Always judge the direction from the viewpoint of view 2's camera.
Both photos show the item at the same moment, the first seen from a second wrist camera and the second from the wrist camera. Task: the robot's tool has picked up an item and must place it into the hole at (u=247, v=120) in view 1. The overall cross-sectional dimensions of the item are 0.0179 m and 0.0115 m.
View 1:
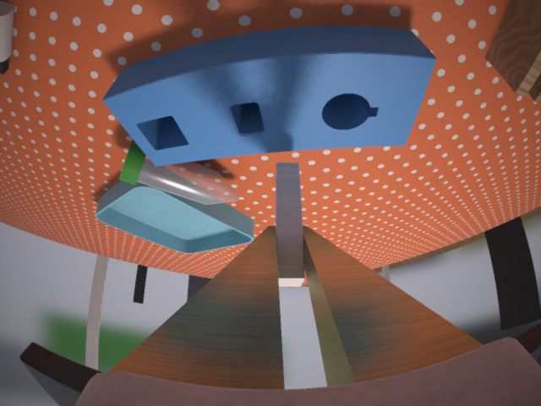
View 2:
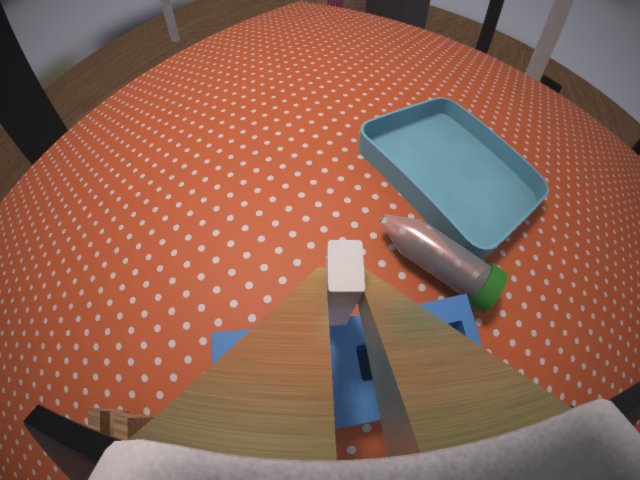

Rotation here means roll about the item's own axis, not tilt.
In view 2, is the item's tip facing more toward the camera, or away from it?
away
